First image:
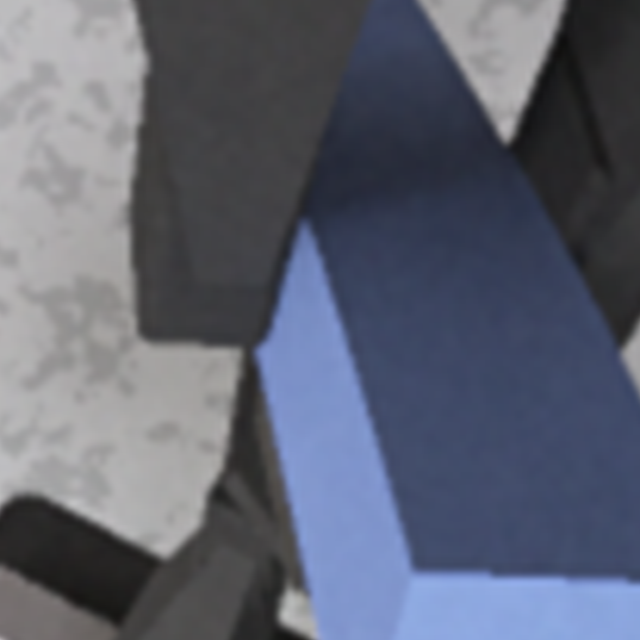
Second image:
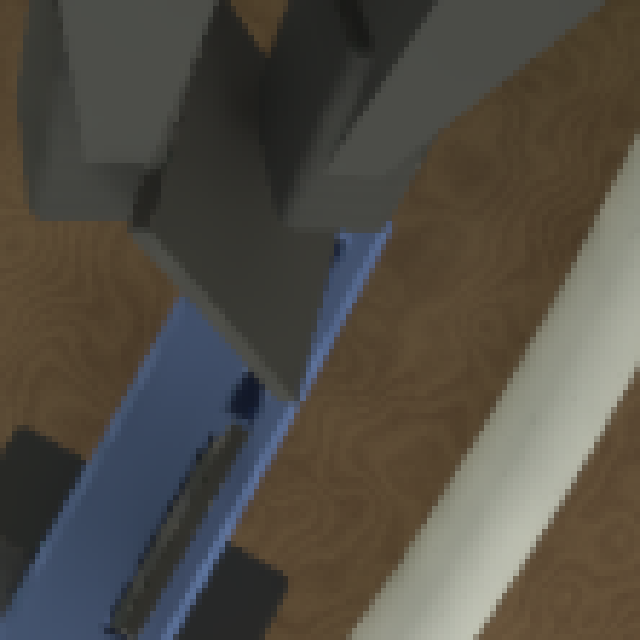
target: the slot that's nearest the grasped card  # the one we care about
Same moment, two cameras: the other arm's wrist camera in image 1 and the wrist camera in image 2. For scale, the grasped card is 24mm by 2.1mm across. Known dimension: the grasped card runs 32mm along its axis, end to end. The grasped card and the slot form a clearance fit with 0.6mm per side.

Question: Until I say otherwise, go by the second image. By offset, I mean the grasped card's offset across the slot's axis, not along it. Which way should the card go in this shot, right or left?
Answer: It should go right.

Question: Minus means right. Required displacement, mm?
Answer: -1.6 mm

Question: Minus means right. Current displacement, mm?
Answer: 1.6 mm

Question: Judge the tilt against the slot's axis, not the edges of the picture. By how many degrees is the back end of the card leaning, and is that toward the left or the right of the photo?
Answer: 29°, toward the left.

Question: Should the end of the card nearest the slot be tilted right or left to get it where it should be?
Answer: left

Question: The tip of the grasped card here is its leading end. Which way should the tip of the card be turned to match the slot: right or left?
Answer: Left

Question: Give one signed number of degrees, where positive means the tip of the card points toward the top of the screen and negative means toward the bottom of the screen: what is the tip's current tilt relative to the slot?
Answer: -17

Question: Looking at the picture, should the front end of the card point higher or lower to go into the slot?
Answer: higher

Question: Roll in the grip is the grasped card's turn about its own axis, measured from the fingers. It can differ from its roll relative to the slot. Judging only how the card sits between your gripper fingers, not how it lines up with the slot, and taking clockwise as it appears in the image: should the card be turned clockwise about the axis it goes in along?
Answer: No

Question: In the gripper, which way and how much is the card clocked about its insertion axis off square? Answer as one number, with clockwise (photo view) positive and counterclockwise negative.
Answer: 24°

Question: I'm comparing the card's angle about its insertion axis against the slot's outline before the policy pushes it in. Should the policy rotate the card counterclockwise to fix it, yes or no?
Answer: No.

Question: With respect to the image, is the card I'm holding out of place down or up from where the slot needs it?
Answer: down

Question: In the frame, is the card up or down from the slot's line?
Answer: It's down from the line in the frame.
